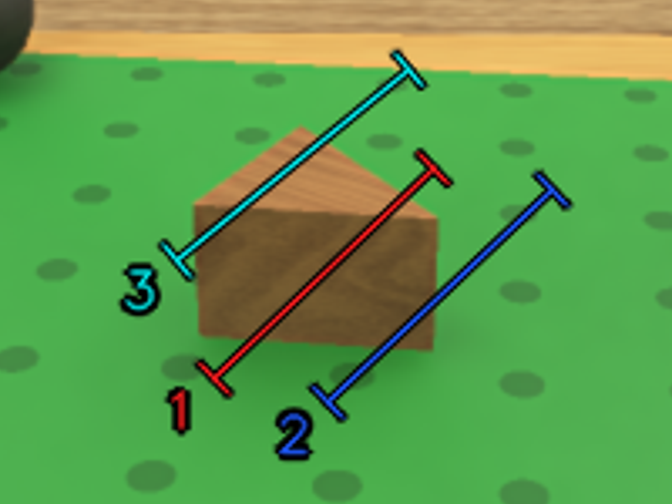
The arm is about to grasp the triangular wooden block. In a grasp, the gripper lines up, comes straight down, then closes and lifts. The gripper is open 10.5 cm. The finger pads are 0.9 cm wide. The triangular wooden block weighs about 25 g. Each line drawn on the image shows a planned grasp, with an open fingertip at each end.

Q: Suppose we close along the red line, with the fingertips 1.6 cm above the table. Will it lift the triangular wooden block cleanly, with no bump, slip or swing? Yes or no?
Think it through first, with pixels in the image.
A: Open fingertips: [214, 378] and [433, 168]
Way in: clear.
The fingers overlap it by 1.9 cm from their tips.
Width at the pads: 2.6 cm
Once gripped, the pads press on it about 25° from head-on.
Weight: about 25 g
Center of mass: [310, 247], 0.7 cm horizontally from the middle of where it's gripped
The pads can hold that.
Answer: Yes
